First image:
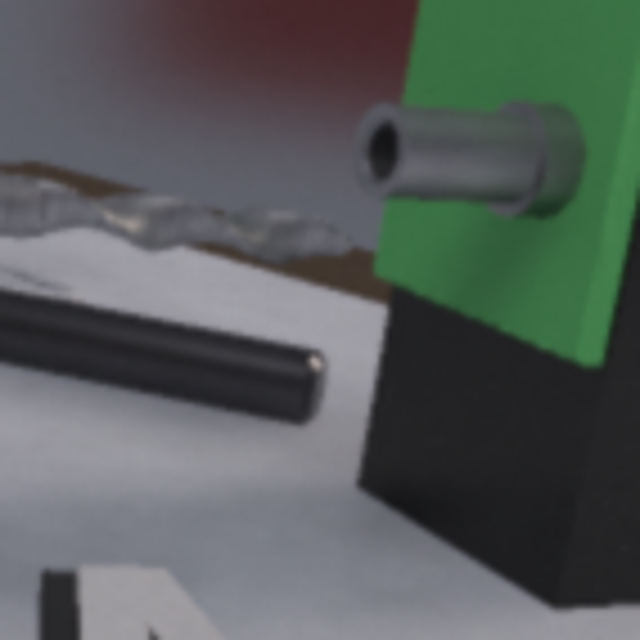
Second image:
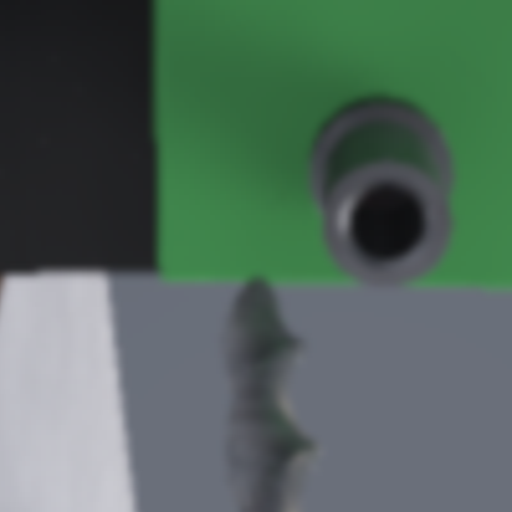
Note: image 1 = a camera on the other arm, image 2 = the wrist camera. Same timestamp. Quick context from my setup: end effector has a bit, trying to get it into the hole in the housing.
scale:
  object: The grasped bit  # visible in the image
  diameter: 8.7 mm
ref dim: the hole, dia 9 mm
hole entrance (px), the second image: [387, 225]
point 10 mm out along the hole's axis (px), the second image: [389, 249]
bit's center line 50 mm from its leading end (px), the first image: [52, 210]
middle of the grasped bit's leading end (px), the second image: [262, 312]
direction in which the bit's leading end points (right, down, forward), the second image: [-0.08, -0.56, 0.82]
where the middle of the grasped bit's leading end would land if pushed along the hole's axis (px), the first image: [390, 245]
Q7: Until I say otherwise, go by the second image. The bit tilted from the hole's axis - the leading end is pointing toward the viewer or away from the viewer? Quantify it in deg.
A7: toward, 5°
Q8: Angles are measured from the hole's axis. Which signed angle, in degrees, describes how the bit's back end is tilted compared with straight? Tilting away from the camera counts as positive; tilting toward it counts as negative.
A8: +5°
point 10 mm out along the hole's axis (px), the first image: [325, 147]
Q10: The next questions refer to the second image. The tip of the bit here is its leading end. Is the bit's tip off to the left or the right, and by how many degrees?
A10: The left, 5°
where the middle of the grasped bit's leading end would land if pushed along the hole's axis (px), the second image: [266, 284]
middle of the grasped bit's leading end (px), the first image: [333, 243]
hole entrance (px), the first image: [379, 150]
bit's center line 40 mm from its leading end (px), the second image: [276, 499]
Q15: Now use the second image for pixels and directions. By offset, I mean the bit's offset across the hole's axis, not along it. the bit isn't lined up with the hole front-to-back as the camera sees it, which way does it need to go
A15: forward, toward the camera
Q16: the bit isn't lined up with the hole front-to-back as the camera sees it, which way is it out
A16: back, away from the camera
